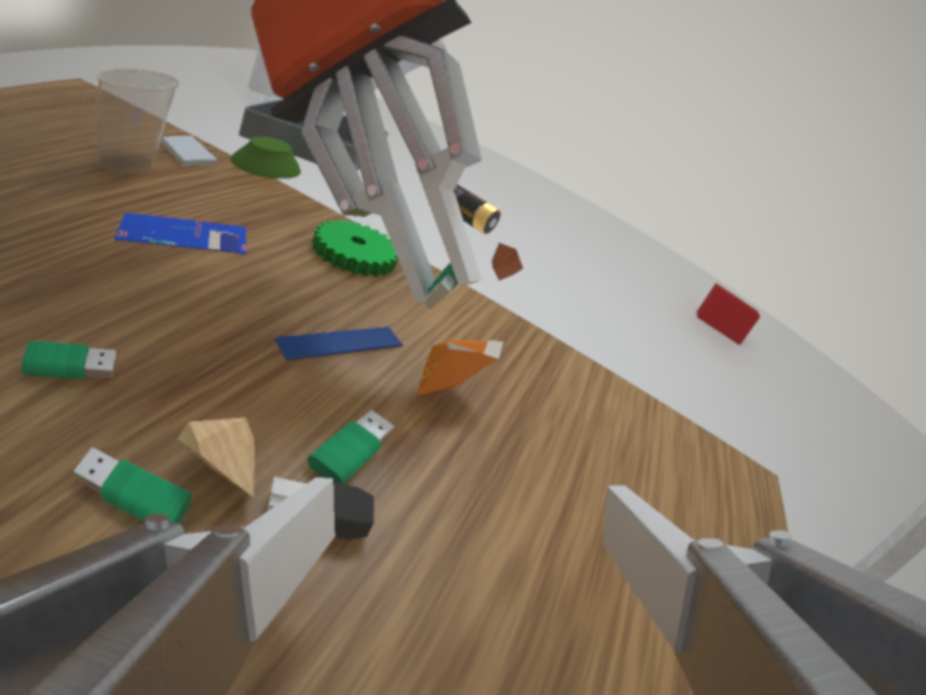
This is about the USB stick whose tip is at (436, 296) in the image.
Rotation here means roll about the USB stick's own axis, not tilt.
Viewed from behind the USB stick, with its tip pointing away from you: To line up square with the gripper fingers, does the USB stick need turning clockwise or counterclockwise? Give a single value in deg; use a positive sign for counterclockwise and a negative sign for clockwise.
20
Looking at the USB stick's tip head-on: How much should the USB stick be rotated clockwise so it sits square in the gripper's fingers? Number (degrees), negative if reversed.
20
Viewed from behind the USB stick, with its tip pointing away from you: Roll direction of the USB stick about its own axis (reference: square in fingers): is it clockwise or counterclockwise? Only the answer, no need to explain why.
clockwise
